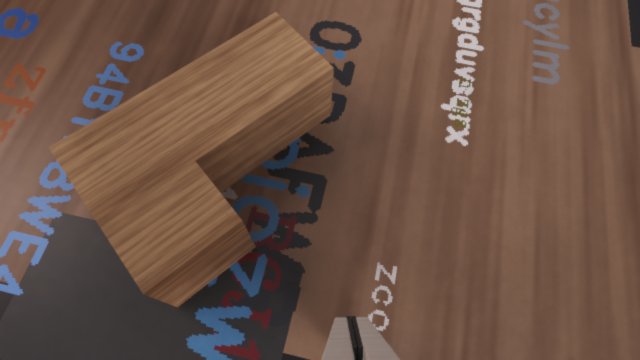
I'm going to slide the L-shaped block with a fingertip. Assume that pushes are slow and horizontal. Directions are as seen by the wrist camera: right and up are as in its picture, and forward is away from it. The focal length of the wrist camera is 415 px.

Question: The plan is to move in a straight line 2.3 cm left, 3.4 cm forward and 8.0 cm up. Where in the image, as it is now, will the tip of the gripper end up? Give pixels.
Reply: [278, 73]

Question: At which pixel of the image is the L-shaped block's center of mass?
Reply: [204, 150]

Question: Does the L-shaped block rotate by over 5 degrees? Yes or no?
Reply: Yes
